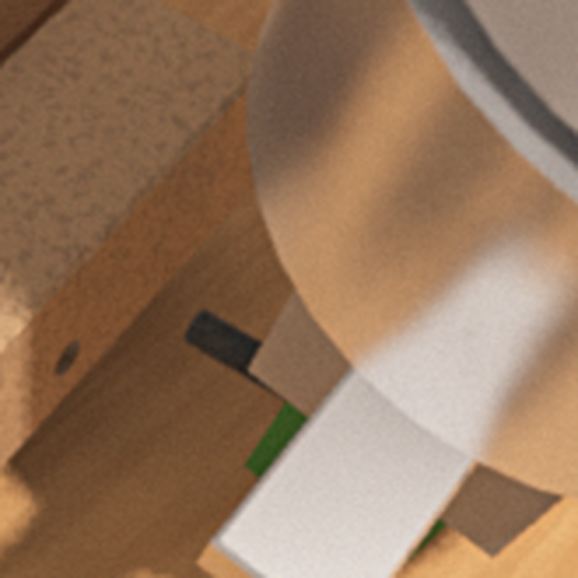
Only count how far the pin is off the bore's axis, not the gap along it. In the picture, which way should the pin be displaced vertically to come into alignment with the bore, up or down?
Down
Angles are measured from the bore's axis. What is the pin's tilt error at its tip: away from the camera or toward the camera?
The tip is off by 17.0° toward the camera.
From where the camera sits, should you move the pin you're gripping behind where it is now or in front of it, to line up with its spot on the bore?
In front
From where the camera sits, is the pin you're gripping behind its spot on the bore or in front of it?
Behind
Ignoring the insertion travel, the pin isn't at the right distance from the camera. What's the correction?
Bring it closer to the camera.
